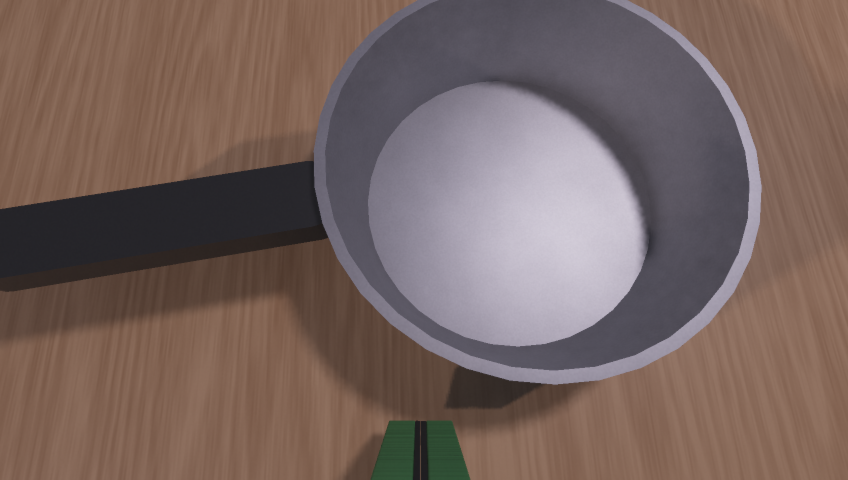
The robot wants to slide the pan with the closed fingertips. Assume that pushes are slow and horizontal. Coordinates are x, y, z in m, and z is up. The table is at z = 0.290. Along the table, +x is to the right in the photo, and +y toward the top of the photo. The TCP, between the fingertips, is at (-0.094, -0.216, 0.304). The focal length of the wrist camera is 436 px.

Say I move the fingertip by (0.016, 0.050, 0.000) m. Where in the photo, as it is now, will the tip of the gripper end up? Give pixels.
(466, 285)

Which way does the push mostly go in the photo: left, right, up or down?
up

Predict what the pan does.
It slides along with almost no turn.
